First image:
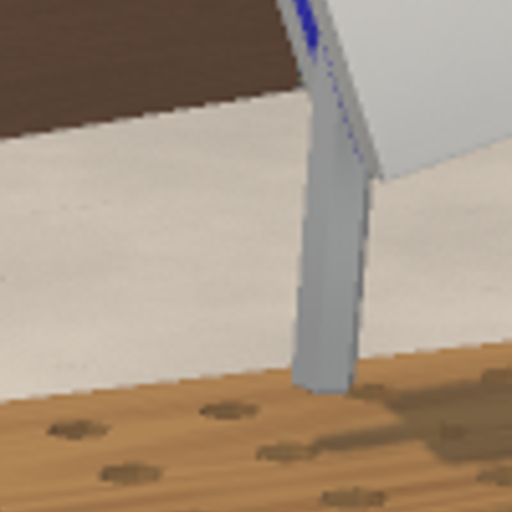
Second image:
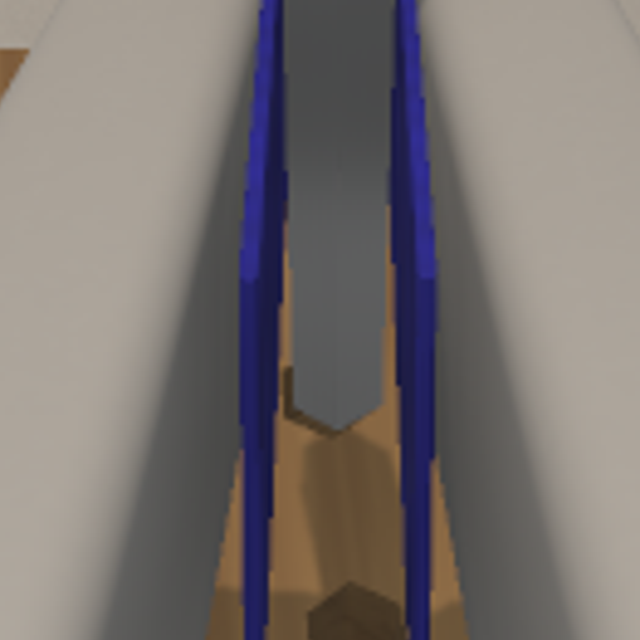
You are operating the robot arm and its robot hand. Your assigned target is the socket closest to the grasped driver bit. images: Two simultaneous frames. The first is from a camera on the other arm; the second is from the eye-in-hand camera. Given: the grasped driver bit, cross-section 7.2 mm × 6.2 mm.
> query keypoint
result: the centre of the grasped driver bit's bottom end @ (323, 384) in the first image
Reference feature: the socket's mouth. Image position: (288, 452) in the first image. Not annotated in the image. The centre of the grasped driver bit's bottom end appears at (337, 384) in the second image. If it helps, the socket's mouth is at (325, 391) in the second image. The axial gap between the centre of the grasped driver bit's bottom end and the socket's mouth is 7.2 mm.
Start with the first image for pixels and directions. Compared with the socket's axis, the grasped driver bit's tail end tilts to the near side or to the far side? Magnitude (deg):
5° to the near side
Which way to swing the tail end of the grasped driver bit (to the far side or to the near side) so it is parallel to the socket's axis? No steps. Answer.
Far side
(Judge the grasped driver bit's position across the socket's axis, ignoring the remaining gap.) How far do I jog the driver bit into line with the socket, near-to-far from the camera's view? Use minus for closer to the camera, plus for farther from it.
-1.2 mm
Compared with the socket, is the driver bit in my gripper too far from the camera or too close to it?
It's too far from the camera.
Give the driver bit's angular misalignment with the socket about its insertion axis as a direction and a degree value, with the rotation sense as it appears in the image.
clockwise 7 deg
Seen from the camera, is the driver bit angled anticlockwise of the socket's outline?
No
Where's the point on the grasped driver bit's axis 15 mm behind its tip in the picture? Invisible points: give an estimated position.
(333, 251)
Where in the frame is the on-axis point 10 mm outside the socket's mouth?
(288, 362)
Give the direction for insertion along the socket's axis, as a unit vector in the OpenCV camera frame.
[-0.02, 0.96, 0.29]
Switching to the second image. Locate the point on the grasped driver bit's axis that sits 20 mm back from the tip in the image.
(338, 221)
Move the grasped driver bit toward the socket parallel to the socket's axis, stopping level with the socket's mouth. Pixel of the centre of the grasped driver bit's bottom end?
(327, 441)
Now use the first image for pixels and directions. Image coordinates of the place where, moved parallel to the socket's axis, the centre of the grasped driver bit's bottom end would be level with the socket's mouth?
(323, 448)
